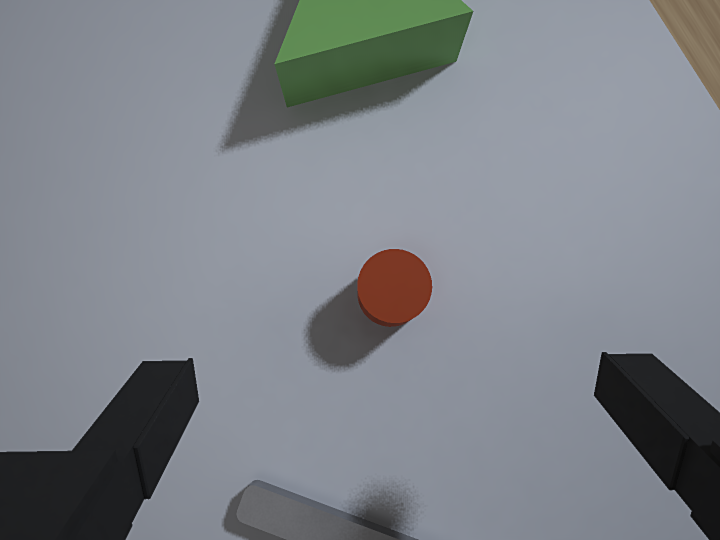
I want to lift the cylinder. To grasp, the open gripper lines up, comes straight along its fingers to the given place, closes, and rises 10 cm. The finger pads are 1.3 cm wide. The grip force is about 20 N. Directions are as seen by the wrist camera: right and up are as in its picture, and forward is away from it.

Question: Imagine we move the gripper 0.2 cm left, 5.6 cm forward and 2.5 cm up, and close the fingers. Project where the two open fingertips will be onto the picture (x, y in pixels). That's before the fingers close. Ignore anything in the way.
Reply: [243, 277] and [517, 274]

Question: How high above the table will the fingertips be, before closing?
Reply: 1.4 cm

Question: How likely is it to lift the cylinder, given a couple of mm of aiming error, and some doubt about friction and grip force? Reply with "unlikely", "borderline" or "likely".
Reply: likely

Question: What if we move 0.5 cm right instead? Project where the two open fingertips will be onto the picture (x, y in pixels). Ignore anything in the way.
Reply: [217, 379] and [618, 373]

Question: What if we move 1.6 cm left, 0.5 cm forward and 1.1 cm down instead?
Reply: [142, 416] and [526, 410]

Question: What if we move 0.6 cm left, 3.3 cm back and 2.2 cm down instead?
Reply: [102, 538] and [653, 528]

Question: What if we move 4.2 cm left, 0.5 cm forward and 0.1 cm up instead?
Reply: [44, 372] and [430, 366]
